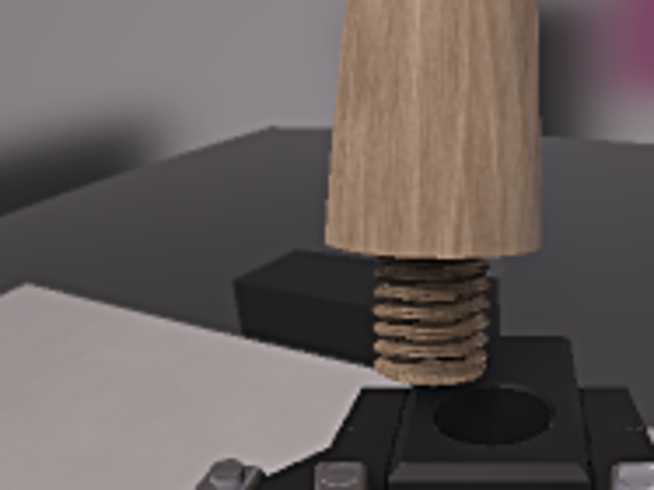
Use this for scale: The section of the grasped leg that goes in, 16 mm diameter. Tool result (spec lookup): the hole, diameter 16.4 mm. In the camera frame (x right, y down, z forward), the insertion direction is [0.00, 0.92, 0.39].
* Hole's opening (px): (492, 411)
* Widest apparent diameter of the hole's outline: 118 px
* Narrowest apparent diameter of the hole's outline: 59 px
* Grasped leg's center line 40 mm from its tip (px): (438, 76)
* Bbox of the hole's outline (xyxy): [433, 384, 551, 442]
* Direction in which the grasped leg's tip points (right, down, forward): [-0.04, 0.97, 0.23]
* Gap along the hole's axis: 4.9 mm
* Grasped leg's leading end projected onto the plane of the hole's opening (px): (432, 400)

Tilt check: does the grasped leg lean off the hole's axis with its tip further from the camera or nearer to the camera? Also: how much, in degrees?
Nearer, 9.8 deg

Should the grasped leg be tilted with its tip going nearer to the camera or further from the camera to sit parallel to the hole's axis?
Further

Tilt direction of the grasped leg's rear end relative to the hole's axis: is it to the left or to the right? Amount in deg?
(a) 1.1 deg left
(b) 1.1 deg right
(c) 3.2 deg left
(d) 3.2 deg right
d

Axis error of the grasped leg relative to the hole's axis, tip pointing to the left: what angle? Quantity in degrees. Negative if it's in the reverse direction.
+3.2

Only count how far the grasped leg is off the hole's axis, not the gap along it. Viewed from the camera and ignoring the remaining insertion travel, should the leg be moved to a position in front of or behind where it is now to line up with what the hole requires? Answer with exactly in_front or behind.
in_front

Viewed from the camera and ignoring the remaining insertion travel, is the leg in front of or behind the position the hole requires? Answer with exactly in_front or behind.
behind
